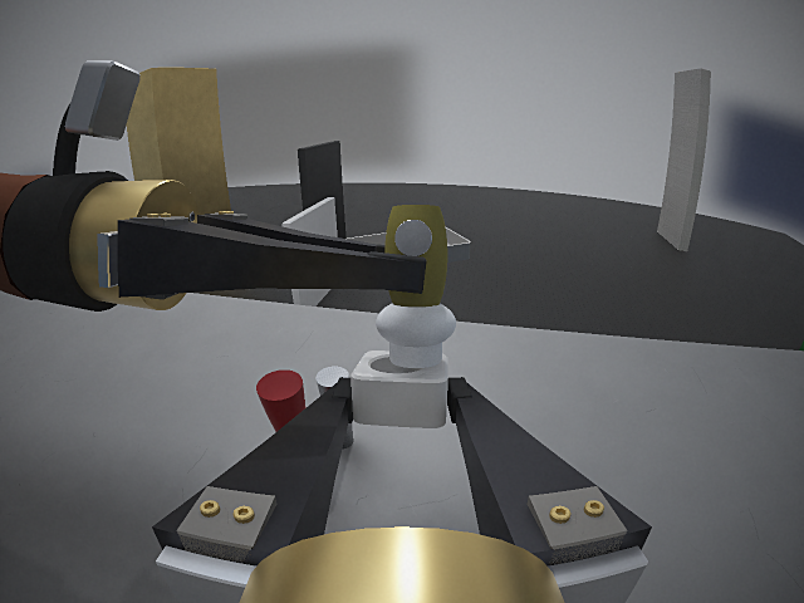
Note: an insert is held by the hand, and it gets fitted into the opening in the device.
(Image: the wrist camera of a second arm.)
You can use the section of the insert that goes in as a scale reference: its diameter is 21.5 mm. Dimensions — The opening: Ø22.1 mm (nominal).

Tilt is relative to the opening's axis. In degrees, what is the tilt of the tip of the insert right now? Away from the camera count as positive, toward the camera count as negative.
-3°

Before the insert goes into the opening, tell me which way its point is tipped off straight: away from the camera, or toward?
Toward

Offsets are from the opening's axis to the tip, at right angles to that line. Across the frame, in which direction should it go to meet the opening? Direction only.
left

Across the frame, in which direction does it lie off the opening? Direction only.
right
